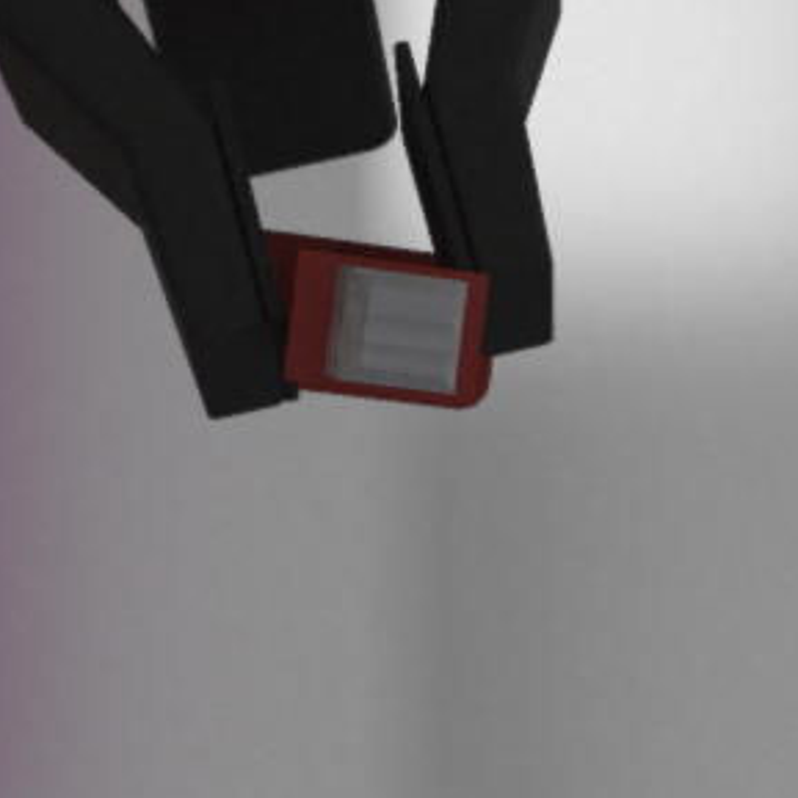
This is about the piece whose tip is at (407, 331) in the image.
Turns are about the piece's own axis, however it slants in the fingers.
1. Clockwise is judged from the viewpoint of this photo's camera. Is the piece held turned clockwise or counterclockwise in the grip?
clockwise
